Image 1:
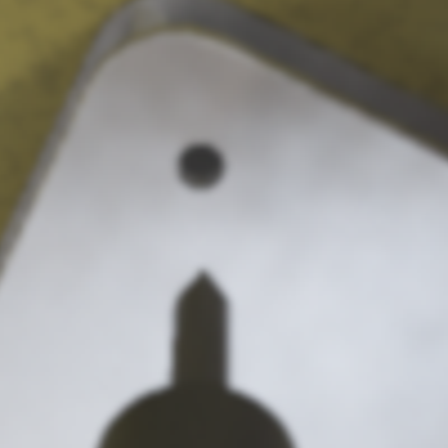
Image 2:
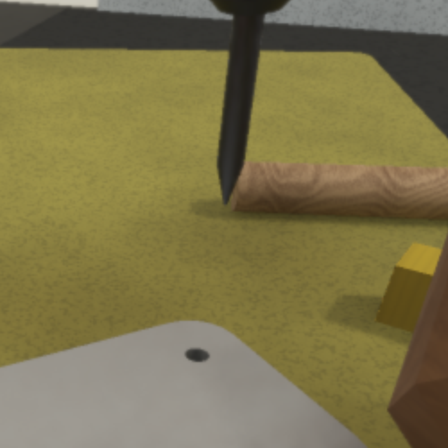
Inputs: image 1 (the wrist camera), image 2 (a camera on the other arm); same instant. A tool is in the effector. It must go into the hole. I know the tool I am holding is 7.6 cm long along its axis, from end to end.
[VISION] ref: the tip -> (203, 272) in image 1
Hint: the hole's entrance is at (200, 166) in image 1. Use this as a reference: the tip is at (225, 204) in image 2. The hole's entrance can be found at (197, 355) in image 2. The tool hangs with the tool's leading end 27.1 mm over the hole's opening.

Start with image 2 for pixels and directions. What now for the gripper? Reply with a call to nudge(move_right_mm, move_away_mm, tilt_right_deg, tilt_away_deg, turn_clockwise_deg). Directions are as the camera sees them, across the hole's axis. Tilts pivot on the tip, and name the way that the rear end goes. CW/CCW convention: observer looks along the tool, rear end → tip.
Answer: nudge(-0.2, -0.6, 3, 3, 0)
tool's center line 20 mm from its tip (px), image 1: (198, 408)
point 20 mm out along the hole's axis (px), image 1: (203, 245)
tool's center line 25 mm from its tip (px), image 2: (249, 12)
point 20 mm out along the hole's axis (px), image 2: (215, 249)
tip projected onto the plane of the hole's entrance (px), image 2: (198, 353)
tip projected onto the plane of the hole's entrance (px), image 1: (200, 160)
